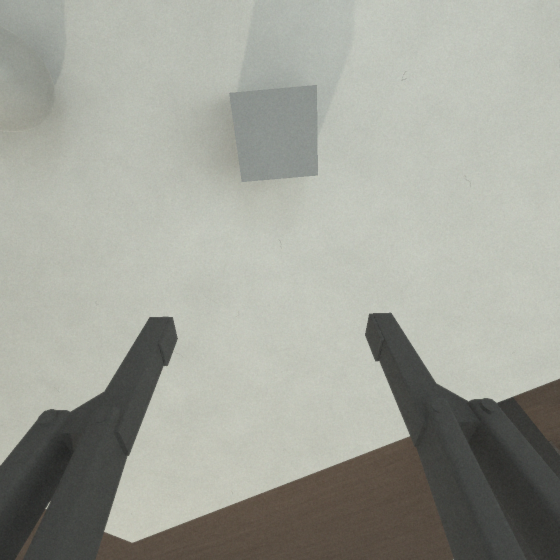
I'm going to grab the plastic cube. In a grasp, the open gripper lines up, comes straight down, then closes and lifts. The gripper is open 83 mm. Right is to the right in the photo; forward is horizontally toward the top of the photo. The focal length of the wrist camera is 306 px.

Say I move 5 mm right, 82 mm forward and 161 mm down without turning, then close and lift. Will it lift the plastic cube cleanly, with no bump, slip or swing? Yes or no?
Yes
